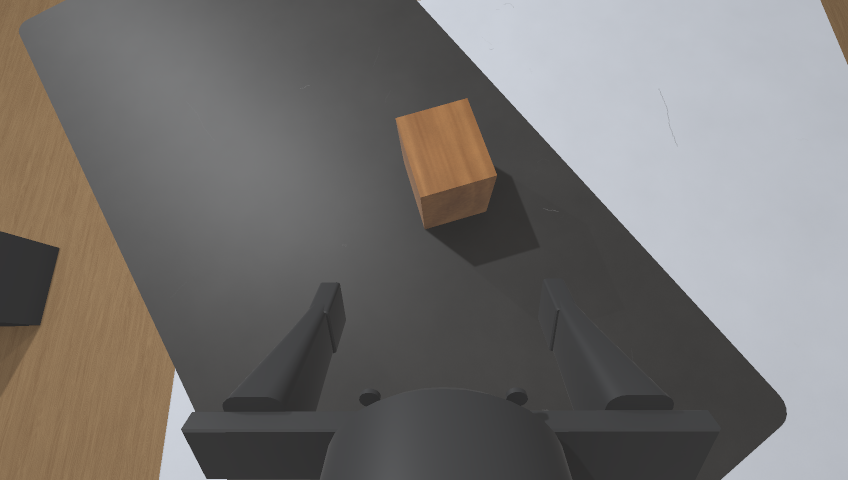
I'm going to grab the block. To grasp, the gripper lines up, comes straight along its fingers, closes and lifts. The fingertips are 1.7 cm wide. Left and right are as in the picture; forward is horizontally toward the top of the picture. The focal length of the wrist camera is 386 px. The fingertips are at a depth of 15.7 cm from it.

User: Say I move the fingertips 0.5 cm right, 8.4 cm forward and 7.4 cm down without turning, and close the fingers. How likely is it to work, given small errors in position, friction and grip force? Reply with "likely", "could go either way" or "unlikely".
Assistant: likely

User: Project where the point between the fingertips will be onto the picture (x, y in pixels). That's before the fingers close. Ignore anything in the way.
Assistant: (447, 187)

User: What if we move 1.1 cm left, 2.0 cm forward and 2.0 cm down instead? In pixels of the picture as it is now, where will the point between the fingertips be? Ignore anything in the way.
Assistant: (416, 264)

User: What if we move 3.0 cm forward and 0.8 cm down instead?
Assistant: (439, 235)

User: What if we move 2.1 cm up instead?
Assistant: (440, 292)

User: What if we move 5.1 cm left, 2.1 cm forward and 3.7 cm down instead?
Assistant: (342, 270)
